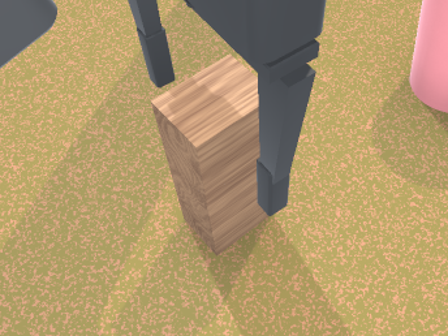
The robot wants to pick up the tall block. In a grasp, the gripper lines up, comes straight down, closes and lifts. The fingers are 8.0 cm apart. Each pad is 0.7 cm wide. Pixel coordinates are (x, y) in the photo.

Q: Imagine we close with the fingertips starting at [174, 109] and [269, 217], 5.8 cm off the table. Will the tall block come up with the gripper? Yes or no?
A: Yes
